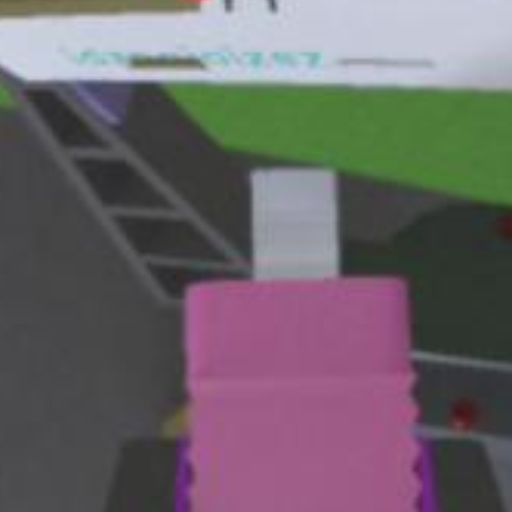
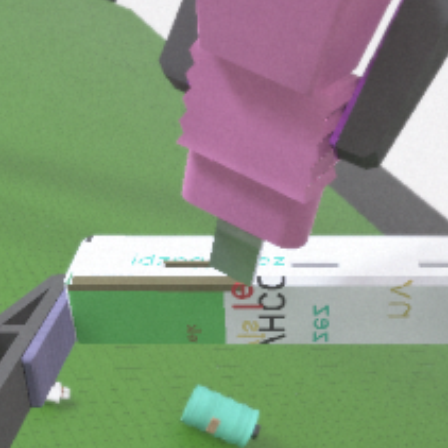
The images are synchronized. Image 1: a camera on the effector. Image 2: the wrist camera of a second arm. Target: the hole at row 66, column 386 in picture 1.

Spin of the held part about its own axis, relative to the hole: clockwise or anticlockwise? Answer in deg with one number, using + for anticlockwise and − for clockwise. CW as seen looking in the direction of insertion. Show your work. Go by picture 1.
Across its tip, its midline runs from [253, 172] to [331, 170]
Matched to the hole, that would run from [258, 178] to [328, 165]
So it's rolled about 27° clockwise
So: -27

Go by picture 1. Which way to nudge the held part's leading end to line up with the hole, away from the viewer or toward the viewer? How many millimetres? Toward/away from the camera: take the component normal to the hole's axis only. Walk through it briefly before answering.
Picture 1: tip at [292, 171], hole at [386, 66]
Picture 2: tip at [231, 274], hole at [315, 263]
Let g be the gap along the axis, d the offset away from picture 1's camera, and s the offset to the right in picture 1
s ≈ -7.5 mm
In picture 1 it looks 14.4 mm out along the axis: 0.93 g + 0.38 d + 0.01 s = 14.4
In picture 2 it looks -2.5 mm out along the axis: 0.86 g - 0.46 d - 0.22 s = -2.5
Solving: g = 6.7 mm, d = 21.6 mm
So: toward, 21.6 mm

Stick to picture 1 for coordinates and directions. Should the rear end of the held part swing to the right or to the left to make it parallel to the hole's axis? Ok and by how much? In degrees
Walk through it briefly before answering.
Tip at [292, 171]
30 mm back along its center line: [301, 427]
If it were straight, that would be at [236, 421]
The difference has a component of 64.8 px to the right
At about 8.88 px/mm, that's 64.8 / 8.88 = 7.3 mm
Its rear end leans asin(7.3 / 30) = 14° that way, so its tip points to the left
So: left, 14°

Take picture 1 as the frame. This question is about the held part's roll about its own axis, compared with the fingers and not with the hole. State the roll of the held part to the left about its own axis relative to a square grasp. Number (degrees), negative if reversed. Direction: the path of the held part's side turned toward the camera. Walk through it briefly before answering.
Across its tip, its midline runs from [253, 172] to [331, 170]
Square in the fingers, that would run from [253, 172] to [331, 170]
So it's rolled about 0°
So: 0

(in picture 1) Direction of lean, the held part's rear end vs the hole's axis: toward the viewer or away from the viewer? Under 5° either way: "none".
none
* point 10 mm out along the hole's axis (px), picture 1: [367, 155]
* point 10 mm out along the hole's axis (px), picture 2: [316, 222]
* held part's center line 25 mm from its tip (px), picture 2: [256, 161]
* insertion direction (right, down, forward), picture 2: [-0.01, 0.83, 0.56]
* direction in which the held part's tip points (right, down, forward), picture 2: [-0.23, 0.75, 0.62]
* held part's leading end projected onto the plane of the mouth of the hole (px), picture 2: [232, 303]
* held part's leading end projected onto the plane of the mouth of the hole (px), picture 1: [304, 118]
